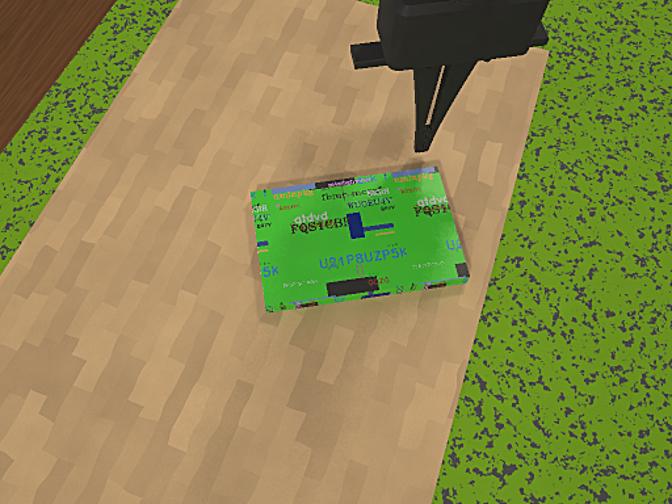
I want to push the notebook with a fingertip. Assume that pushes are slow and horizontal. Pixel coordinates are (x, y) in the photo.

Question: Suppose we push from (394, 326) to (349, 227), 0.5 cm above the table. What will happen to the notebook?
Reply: It slides along with almost no turn.
